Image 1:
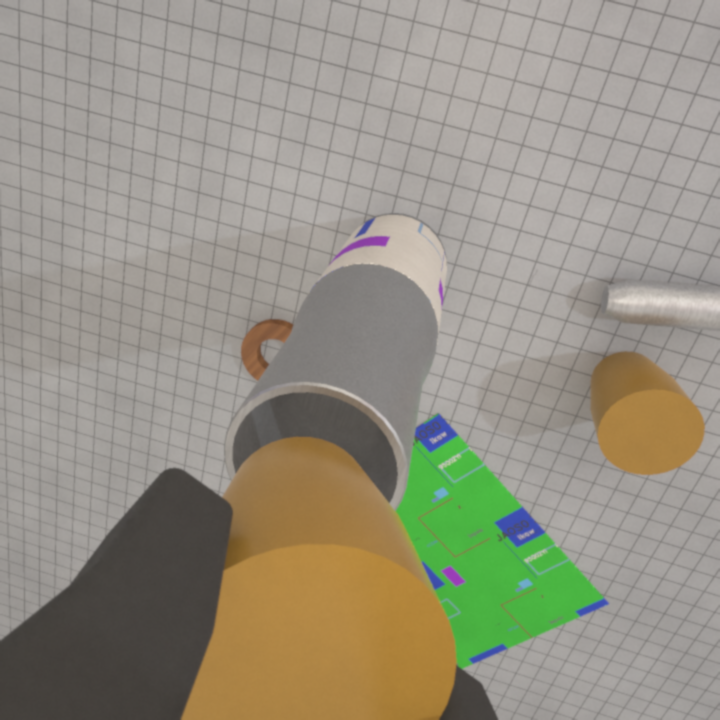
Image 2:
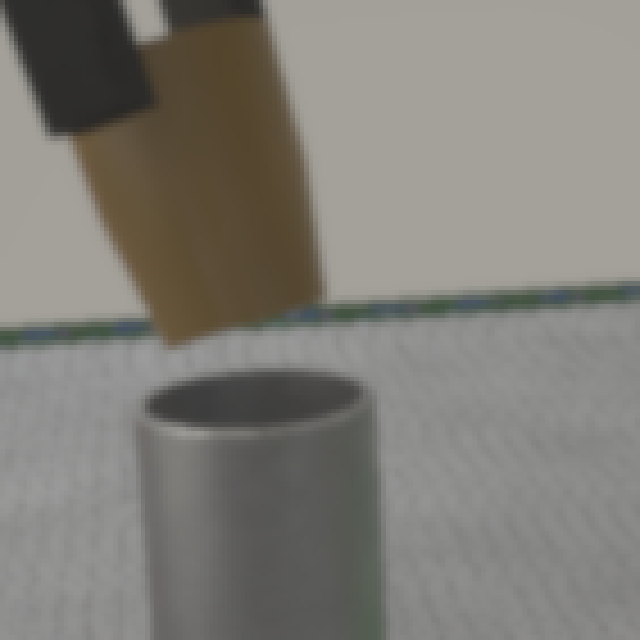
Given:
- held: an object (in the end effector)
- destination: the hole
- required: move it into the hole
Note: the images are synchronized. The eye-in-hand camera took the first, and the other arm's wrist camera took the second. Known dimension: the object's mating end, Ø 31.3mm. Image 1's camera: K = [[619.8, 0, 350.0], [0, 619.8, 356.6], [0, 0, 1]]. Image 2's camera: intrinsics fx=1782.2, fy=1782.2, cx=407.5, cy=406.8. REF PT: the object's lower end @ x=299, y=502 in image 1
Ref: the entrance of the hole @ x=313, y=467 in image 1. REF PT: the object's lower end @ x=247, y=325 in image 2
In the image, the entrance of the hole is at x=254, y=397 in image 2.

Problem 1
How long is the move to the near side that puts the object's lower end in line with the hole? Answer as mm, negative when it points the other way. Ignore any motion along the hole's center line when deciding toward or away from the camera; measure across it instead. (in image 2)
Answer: 0.1
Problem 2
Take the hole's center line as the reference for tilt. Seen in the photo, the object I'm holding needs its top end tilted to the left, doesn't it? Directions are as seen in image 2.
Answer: No
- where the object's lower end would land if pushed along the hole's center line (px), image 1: x=314, y=466
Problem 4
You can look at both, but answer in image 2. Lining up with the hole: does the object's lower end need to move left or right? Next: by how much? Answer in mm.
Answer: right, 0.2 mm
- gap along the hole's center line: 11.0 mm
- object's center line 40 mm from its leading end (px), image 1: x=310, y=673
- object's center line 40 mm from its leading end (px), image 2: x=161, y=59
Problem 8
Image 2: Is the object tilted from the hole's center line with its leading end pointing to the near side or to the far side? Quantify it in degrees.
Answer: near side, 13°
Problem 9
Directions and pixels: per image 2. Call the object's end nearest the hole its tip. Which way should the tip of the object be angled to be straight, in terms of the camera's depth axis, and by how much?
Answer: Away from the camera, 13°
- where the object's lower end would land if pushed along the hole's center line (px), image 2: x=252, y=397
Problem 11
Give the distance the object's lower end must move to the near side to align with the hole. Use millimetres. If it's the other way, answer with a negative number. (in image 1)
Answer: -0.2
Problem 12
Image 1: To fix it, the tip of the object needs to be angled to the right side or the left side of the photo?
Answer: It needs to be angled to the right side.
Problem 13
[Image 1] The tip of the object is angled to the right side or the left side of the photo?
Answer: It is angled to the left side.
